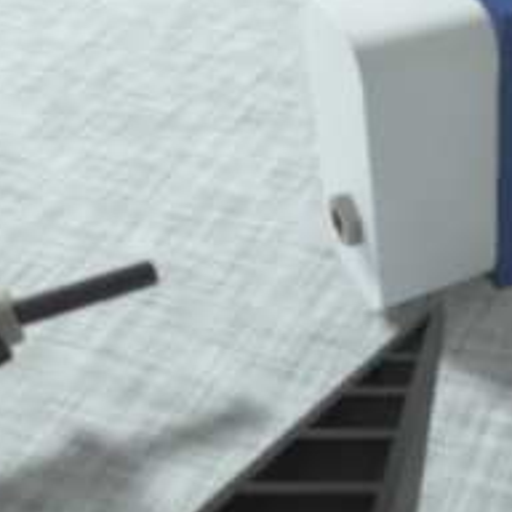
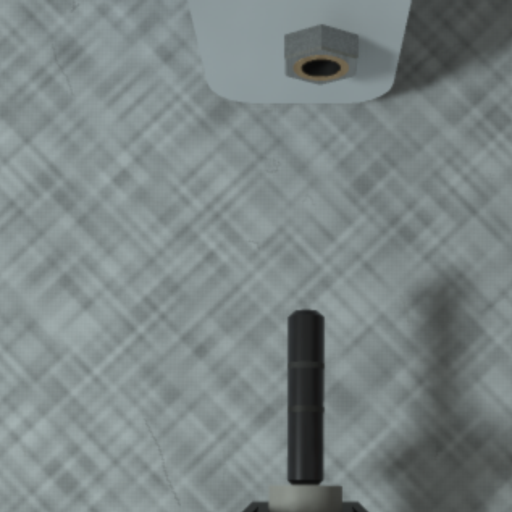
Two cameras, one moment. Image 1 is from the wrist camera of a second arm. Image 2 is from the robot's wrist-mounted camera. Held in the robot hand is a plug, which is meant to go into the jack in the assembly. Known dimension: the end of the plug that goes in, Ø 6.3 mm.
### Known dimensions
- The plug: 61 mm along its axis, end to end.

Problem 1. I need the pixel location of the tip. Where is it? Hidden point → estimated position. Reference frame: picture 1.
(156, 271)
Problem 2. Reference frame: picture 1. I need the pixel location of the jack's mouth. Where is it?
(337, 222)
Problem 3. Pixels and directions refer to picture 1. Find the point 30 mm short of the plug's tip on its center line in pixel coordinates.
(15, 314)
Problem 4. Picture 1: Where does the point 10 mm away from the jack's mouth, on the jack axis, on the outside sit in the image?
(298, 234)
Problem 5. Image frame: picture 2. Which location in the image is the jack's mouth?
(321, 68)
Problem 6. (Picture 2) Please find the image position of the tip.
(306, 311)
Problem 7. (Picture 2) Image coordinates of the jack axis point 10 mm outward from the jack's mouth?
(321, 124)
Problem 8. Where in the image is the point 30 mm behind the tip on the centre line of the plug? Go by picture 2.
(305, 485)
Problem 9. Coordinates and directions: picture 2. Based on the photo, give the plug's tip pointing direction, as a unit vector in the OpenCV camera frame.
[0.00, -1.00, 0.05]
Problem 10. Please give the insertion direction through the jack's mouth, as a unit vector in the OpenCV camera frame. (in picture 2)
[0.00, -1.00, 0.05]
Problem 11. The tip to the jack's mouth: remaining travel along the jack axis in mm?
43.0 mm
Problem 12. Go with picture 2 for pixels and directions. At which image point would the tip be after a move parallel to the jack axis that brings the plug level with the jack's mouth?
(306, 68)
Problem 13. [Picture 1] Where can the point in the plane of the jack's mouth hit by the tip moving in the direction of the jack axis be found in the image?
(333, 216)
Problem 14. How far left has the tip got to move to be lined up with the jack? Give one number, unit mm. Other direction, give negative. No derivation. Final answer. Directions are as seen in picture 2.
-2.6
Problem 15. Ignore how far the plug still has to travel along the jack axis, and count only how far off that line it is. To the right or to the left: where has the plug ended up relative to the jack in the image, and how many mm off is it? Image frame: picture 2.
To the left, 2.6 mm
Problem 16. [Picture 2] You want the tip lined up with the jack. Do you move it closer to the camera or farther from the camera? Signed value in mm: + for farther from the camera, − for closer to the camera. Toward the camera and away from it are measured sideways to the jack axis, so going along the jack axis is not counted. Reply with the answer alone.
-0.1
